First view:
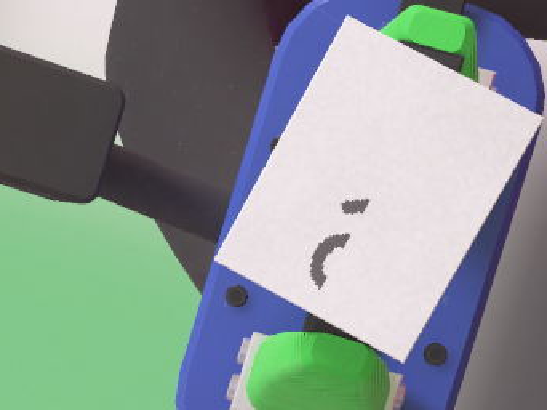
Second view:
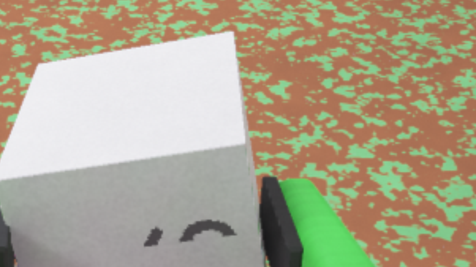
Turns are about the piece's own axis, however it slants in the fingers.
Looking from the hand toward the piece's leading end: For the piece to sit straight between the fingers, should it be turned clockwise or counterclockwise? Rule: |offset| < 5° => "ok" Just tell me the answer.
Clockwise
